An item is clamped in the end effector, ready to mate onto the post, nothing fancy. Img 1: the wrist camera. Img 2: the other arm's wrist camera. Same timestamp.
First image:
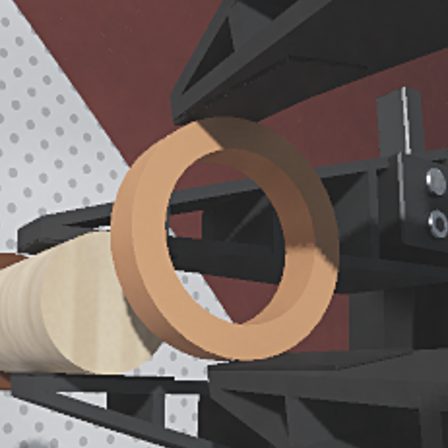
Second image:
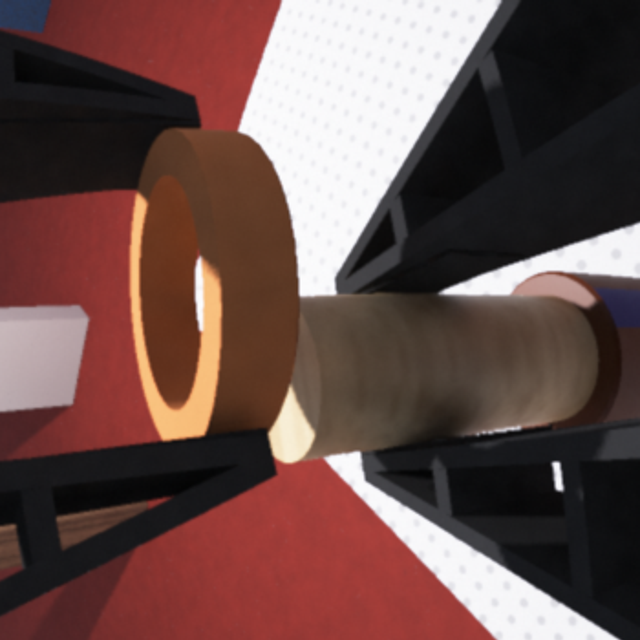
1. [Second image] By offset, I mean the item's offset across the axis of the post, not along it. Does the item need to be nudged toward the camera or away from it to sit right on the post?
Away from it
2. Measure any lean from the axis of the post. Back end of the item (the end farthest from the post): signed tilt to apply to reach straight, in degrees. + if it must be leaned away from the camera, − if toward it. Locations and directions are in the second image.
-2°
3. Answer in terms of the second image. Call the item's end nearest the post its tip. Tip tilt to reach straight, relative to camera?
2° away from the camera.
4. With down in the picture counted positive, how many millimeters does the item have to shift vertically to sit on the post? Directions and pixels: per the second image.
9 mm
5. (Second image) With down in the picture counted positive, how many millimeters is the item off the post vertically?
-9 mm
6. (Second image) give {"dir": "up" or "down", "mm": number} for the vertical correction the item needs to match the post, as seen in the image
{"dir": "down", "mm": 9}
